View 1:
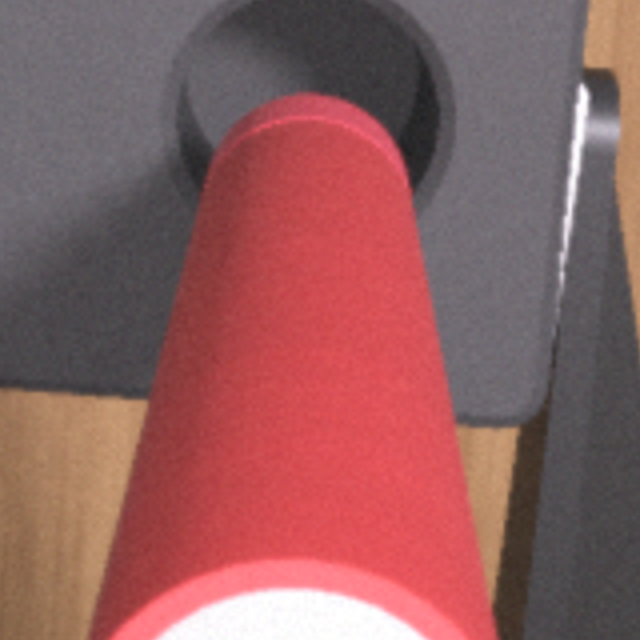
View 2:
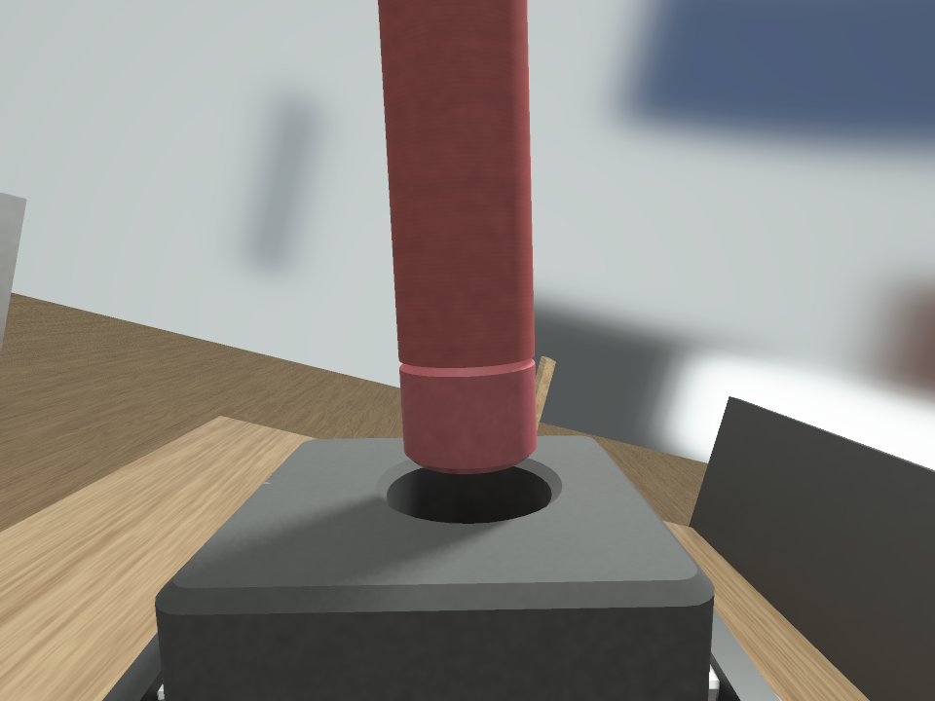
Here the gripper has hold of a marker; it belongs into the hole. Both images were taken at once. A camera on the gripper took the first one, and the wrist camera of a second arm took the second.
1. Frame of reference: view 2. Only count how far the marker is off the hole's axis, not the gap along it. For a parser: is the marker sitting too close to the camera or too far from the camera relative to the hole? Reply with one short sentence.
It is too close to the camera.
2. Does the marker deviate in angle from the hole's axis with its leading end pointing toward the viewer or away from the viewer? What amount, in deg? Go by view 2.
0°
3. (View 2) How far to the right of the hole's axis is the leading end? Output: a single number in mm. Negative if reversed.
0
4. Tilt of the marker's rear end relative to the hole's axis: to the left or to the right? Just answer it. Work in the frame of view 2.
Left
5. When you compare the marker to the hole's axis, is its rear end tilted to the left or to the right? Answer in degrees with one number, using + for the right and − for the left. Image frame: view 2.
-2
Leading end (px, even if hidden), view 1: [307, 192]
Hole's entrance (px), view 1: [308, 121]
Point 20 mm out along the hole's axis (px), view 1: [314, 168]
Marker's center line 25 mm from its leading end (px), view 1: [304, 265]
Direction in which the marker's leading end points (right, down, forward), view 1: [-0.02, -0.08, 1.00]
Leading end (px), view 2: [470, 452]
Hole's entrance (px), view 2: [469, 480]
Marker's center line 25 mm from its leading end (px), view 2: [462, 255]
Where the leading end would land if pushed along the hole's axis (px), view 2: [471, 495]
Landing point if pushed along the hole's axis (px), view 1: [305, 177]
